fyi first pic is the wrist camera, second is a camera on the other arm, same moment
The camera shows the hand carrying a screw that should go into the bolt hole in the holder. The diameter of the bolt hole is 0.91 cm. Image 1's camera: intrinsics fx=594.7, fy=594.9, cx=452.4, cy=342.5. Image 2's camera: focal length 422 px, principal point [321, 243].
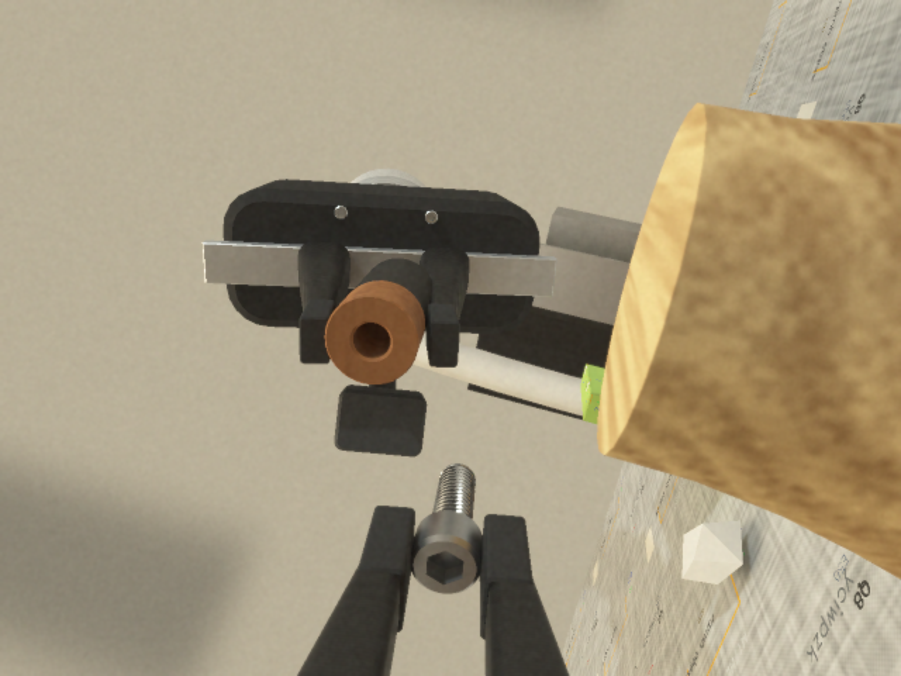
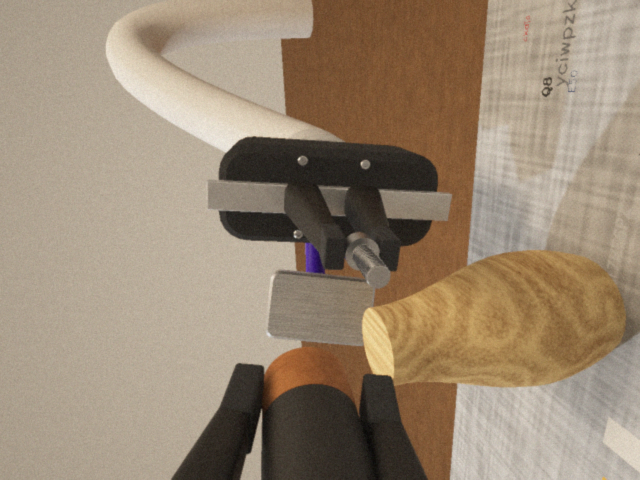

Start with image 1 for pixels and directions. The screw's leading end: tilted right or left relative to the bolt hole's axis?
Right
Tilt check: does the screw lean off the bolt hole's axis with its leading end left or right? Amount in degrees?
Right, 2°
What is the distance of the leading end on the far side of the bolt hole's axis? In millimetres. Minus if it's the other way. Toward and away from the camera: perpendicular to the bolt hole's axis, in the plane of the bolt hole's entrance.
+16.5
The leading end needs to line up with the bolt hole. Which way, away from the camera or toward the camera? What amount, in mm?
Toward, 16.5 mm
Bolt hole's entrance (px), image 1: [371, 341]
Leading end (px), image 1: [457, 478]
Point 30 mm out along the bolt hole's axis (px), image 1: [341, 391]
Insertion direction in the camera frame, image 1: [0.06, -0.32, 0.95]
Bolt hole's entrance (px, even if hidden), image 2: [305, 382]
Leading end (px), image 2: [378, 277]
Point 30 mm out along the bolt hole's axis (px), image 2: [297, 326]
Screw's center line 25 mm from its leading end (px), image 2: [360, 250]
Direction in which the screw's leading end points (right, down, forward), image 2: [0.15, 0.32, -0.94]
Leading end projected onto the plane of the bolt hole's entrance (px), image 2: [399, 310]
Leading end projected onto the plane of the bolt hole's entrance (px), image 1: [462, 431]
